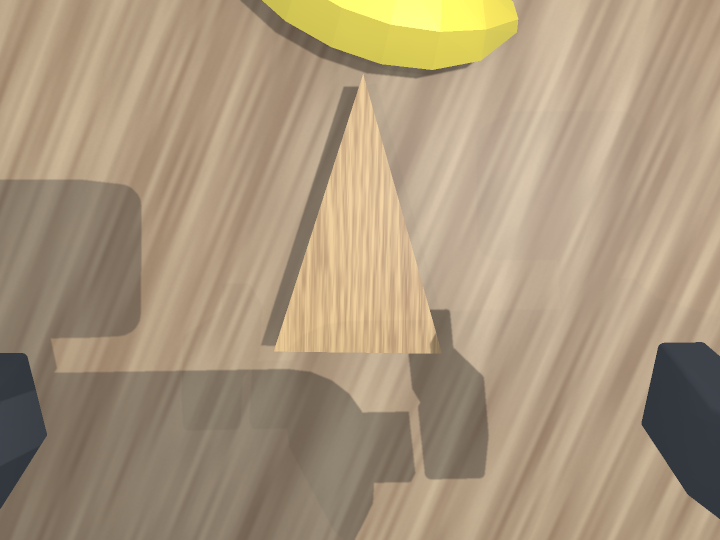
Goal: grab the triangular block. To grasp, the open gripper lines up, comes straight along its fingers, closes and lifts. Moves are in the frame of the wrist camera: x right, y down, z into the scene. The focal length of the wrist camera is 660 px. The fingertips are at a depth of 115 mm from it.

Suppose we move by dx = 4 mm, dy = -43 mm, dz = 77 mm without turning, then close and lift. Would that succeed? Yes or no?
No
